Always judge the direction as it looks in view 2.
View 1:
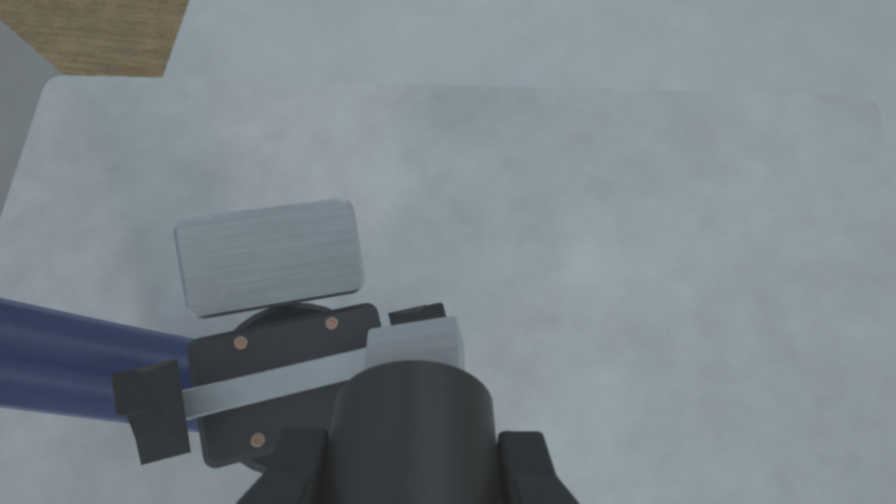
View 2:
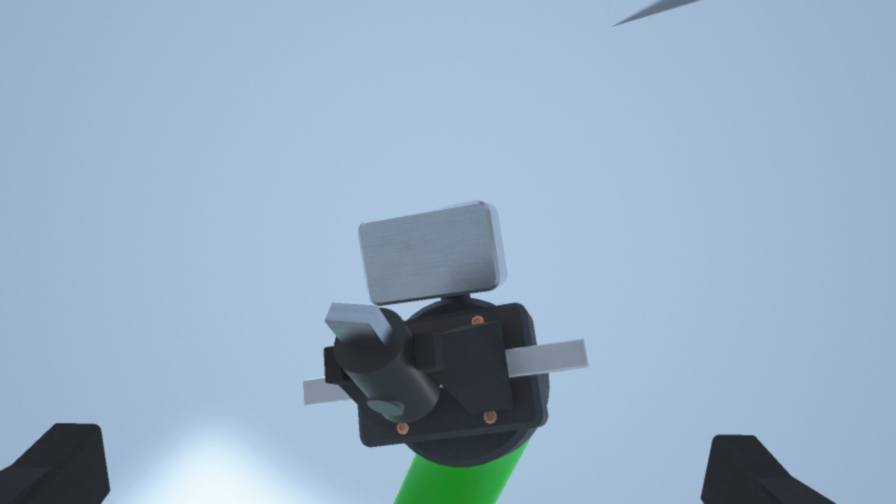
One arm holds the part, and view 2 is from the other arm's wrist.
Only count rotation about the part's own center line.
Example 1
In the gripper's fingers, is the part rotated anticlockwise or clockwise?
Clockwise

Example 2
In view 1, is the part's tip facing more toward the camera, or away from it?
Away

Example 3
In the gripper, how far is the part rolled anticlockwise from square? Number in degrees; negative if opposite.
-15
